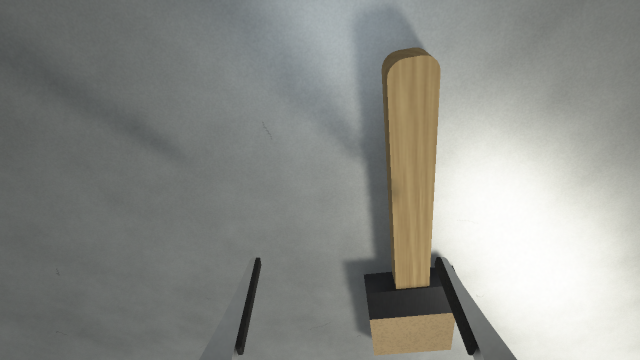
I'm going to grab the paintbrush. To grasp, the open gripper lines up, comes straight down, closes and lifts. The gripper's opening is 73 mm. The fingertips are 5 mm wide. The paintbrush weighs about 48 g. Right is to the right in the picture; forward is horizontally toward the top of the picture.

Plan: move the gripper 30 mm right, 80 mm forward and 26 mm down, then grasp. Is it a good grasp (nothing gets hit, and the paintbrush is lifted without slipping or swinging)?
No
